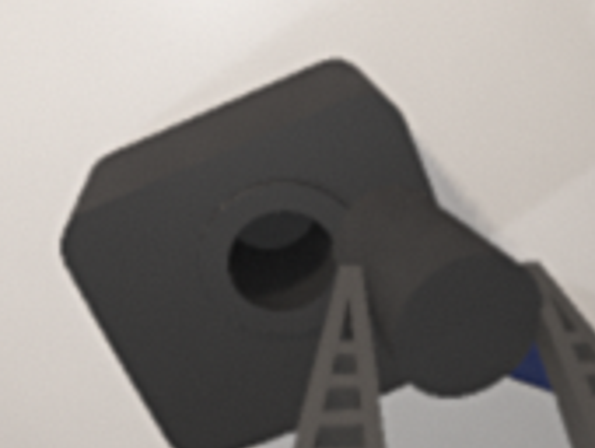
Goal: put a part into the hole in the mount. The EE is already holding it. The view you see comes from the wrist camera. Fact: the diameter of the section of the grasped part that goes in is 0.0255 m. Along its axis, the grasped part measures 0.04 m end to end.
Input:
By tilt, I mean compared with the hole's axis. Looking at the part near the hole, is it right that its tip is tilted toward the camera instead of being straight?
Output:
Yes

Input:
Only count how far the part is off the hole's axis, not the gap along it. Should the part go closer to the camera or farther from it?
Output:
Farther

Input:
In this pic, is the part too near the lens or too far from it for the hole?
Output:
Too near

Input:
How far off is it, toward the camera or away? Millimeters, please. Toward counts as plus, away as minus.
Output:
+6.8 mm

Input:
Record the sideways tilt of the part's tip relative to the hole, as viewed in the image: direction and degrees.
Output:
Left, 7°

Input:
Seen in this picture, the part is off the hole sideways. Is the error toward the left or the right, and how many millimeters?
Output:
Toward the right, 23.4 mm
